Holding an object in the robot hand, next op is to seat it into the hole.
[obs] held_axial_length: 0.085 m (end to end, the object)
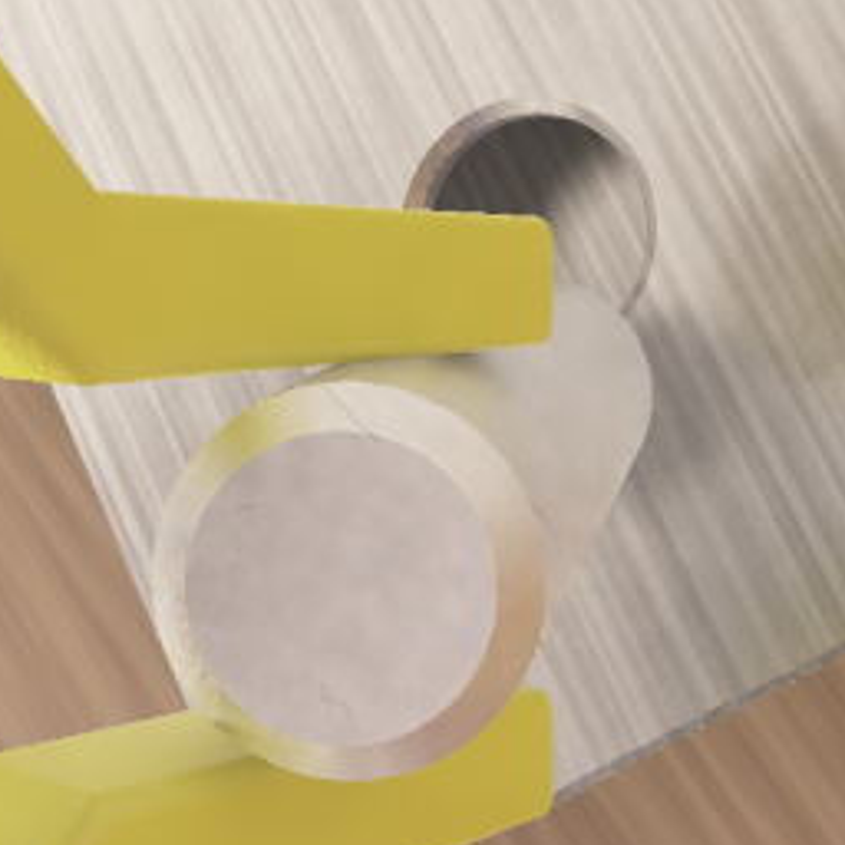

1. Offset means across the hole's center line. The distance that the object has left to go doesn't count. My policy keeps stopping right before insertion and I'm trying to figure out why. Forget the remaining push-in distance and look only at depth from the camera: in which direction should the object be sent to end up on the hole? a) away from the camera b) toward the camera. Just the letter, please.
a
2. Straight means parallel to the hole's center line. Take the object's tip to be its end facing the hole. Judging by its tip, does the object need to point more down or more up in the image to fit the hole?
down
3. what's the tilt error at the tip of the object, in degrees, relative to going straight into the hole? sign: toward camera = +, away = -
-16°
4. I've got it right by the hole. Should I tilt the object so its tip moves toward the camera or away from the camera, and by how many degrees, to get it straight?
Tip toward the camera, 16°
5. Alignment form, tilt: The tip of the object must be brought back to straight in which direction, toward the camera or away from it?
The tip must be brought back 16° toward the camera.
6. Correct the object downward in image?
No
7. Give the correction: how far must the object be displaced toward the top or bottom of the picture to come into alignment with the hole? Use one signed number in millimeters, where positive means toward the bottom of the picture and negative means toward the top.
-12.5 mm
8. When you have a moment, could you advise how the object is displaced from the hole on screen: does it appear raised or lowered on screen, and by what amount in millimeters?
Lowered, 12.5 mm
